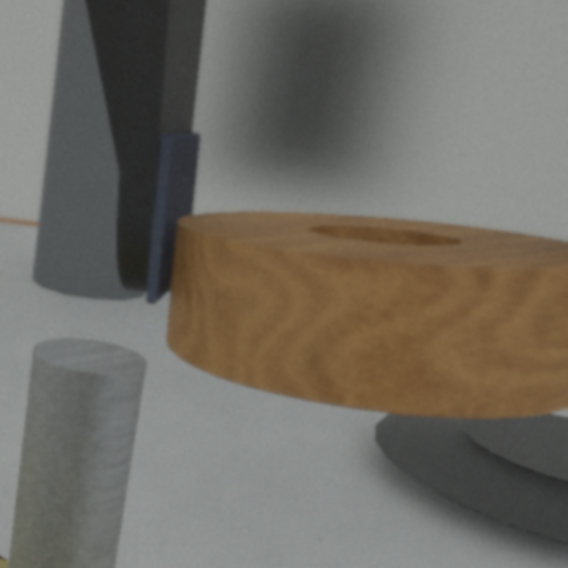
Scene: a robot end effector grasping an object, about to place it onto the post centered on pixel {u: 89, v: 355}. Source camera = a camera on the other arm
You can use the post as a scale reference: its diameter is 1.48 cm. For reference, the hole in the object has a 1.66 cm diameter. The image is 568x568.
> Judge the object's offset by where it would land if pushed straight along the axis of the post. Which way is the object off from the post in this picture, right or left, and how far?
Right, 32.6 mm
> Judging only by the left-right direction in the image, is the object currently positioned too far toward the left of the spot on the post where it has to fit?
No
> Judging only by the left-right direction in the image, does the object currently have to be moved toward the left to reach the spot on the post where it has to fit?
Yes
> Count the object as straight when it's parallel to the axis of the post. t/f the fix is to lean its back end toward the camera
true
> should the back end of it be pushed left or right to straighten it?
right
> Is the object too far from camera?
No
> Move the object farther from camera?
Yes
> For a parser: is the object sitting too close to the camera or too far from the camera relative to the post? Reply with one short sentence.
It is too close to the camera.
